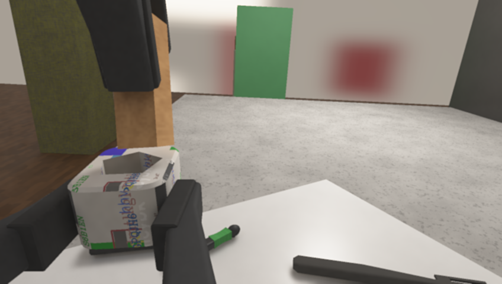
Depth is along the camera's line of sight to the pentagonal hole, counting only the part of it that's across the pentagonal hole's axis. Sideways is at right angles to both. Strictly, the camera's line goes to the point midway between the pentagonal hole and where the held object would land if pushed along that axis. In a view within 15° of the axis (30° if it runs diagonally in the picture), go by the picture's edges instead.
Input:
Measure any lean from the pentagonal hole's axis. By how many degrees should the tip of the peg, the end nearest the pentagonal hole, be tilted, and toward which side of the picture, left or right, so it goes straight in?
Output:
4° to the right
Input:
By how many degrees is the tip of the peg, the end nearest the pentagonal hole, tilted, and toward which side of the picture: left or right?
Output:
4° to the left
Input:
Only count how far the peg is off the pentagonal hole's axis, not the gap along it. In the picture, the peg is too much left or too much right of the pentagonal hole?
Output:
Too much right
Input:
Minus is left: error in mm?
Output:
6.2 mm
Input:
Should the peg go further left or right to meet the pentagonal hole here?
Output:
left
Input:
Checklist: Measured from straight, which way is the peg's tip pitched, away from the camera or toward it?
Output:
The tip is pitched 17° toward the camera.
